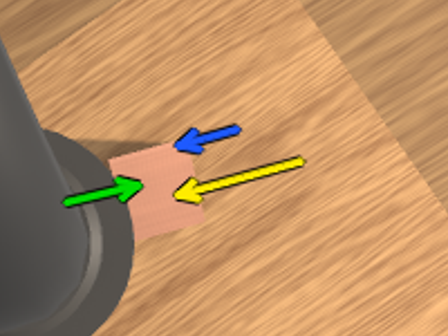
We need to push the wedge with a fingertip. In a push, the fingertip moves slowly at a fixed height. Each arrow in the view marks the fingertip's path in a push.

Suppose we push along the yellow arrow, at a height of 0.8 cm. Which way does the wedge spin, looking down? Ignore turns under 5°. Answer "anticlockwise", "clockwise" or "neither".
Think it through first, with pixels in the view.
The push goes from [300, 161] to [178, 195].
In the view, it goes mostly left.
The center of mass is at [154, 180].
The push's line passes below the center of mass.
Pushing left, below the center of mass, turns it clockwise.
Answer: clockwise
